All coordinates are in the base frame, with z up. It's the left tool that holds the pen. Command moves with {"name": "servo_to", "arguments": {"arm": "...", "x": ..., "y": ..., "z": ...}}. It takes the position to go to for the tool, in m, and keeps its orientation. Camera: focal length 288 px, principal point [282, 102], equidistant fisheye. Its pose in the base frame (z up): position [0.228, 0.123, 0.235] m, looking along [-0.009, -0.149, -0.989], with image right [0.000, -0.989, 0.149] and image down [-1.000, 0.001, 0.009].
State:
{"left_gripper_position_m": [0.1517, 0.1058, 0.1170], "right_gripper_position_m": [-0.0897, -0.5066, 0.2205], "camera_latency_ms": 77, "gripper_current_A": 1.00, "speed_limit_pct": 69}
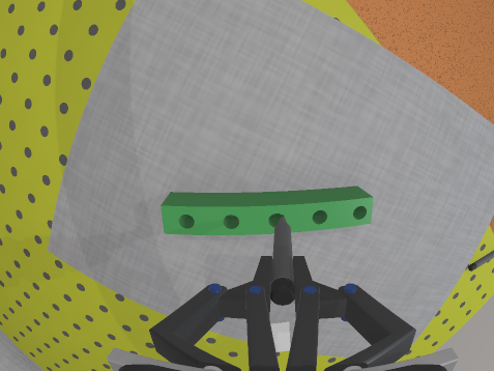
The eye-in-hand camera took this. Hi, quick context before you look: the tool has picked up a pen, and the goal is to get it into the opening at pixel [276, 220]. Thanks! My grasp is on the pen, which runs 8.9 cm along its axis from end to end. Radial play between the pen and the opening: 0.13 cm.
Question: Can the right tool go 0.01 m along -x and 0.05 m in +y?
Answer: {"name": "servo_to", "arguments": {"arm": "right", "x": -0.0997, "y": -0.4566, "z": 0.2205}}

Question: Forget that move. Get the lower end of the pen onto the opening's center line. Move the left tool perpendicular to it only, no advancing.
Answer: {"name": "servo_to", "arguments": {"arm": "left", "x": 0.1357, "y": 0.1066, "z": 0.1170}}
